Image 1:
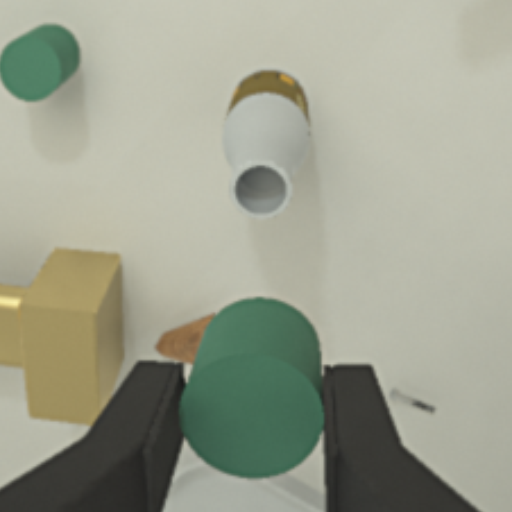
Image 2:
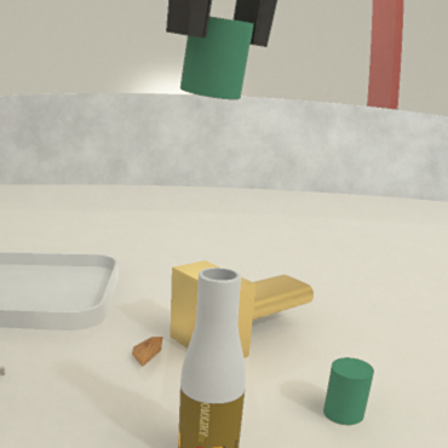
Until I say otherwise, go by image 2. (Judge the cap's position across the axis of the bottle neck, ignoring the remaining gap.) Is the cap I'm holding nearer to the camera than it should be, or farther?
It's farther than it should be.
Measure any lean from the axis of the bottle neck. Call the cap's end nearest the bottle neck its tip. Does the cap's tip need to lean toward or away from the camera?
It needs to lean toward the camera.
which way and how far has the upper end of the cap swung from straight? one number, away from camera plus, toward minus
-6°
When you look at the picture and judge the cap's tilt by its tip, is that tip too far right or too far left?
The tip is too far left.
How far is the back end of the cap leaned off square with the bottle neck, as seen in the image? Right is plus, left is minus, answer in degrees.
7°
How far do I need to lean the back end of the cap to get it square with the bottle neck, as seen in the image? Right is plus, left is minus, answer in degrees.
-7°
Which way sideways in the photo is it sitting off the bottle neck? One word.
left
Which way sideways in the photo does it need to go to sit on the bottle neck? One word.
right
